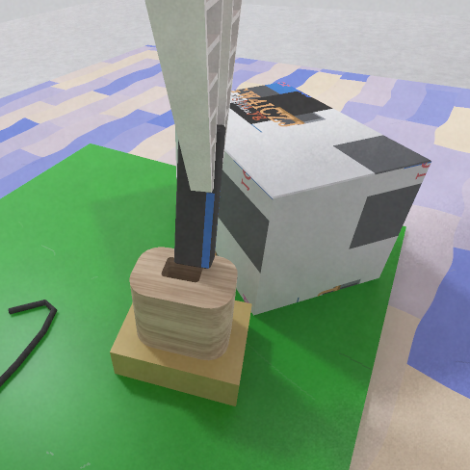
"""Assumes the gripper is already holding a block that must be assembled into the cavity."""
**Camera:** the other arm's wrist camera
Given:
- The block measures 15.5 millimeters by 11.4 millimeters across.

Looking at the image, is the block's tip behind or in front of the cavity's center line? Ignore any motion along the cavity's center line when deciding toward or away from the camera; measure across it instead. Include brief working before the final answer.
Tip at (194, 260), cavity at (182, 269)
Gap along the axis ≈ 3.1 mm
Pushed straight in, it lands at (194, 266)
Its miss has a component of 3.3 px away from the viewer
Scale that way ≈ 1.64 px/mm
Offset = 3.3 / 1.64 = 2.0 mm
Final answer: Behind
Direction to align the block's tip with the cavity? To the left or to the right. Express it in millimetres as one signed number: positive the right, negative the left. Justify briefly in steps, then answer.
Tip at (194, 260), cavity at (182, 269)
Gap along the axis ≈ 3.1 mm
Pushed straight in, it lands at (194, 266)
Its miss has a component of 11.8 px to the right
Scale that way ≈ 2.34 px/mm
Offset = 11.8 / 2.34 = 5.0 mm
Final answer: -5.0
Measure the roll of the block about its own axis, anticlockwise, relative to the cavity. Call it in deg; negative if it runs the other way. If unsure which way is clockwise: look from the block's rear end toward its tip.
-1
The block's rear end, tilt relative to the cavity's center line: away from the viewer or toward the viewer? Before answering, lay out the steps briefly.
Tip at (194, 260)
30 mm back along its center line: (198, 193)
If it were straight, that would be at (195, 202)
The difference has a component of 11.1 px away from the viewer
At about 1.47 px/mm, that's 11.1 / 1.47 = 7.6 mm
Its rear end leans asin(7.6 / 30) = 15° that way, so its tip points toward the viewer
Final answer: Away
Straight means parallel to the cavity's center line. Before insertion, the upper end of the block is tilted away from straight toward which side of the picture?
Right
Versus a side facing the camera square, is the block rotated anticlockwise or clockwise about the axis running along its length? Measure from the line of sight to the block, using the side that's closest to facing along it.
Clockwise
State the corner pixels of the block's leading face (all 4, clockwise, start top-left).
(181, 253), (212, 258), (208, 269), (175, 263)
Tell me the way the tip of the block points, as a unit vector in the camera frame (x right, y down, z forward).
[-0.01, 0.91, 0.42]
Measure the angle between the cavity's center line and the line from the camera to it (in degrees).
45
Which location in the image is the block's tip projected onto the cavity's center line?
(182, 264)
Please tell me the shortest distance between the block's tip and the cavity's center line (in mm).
5.4
